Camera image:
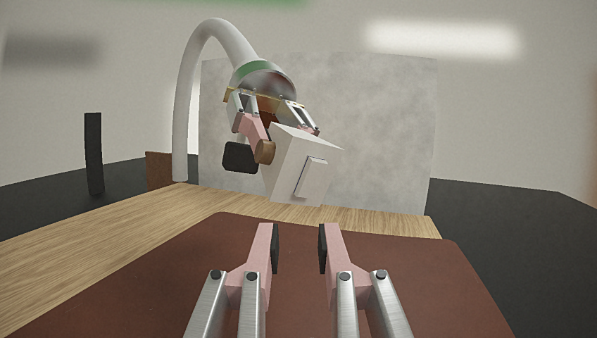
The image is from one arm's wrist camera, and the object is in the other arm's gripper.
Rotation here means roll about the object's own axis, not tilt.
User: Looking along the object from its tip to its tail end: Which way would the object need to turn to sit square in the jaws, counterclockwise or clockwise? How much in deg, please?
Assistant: counterclockwise, 2°

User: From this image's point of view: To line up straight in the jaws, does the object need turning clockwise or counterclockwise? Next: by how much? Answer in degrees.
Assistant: counterclockwise, 2°

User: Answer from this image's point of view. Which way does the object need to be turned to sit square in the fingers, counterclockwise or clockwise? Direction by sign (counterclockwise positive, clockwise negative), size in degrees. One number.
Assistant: 2
